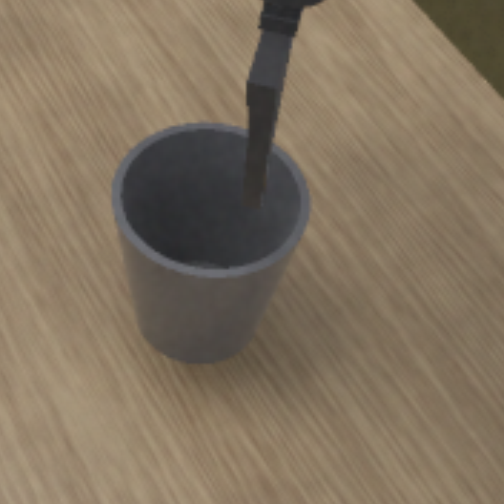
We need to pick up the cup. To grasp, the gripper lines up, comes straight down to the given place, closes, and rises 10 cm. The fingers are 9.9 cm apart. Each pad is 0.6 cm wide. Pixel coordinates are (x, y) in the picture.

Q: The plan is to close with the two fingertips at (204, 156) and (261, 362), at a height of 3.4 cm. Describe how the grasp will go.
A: It's held firmly, and lifts cleanly.
